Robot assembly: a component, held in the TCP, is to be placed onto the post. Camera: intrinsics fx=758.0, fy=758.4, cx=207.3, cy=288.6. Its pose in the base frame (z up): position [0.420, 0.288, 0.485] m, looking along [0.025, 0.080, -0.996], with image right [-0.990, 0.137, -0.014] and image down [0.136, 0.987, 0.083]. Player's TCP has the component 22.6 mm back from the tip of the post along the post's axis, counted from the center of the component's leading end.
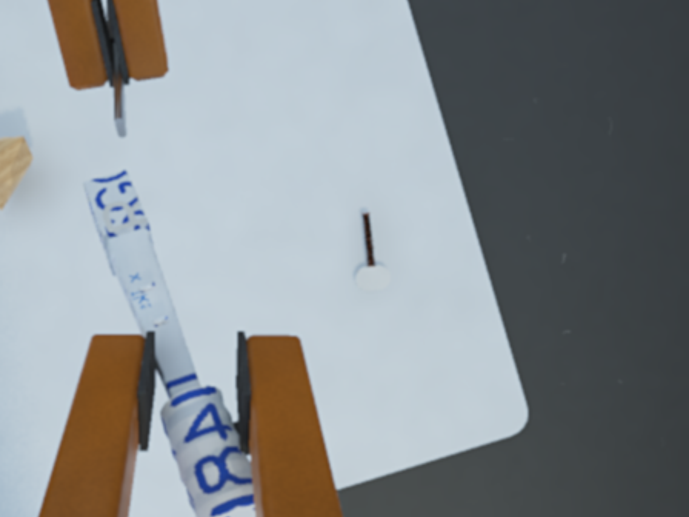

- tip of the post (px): (120, 128)
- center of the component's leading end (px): (110, 197)
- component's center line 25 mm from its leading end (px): (138, 272)
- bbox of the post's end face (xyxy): [114, 118, 126, 137]
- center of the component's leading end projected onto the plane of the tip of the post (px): (108, 134)
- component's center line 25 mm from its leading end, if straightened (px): (112, 278)
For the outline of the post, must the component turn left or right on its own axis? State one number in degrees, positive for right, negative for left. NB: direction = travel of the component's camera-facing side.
-3
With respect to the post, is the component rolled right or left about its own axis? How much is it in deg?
3° right
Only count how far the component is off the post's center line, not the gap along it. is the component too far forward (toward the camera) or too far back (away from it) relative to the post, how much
too far back, 2.1 mm
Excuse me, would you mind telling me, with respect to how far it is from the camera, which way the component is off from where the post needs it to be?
Too far from the camera
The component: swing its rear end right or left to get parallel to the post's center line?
left
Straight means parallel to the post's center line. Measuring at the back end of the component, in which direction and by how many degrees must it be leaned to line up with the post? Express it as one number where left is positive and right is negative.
+14°
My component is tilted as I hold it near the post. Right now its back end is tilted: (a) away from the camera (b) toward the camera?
b
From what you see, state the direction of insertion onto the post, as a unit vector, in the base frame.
[0.00, -0.75, -0.66]
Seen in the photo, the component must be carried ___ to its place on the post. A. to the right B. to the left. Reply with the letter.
A
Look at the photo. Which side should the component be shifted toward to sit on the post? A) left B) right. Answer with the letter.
B
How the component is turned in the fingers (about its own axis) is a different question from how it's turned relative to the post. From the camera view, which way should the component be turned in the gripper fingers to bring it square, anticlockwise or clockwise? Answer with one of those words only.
clockwise
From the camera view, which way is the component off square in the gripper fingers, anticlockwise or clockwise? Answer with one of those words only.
anticlockwise
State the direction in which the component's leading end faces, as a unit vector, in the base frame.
[0.24, -0.73, -0.64]
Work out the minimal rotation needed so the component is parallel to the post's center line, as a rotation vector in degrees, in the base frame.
[0, 9, -11]
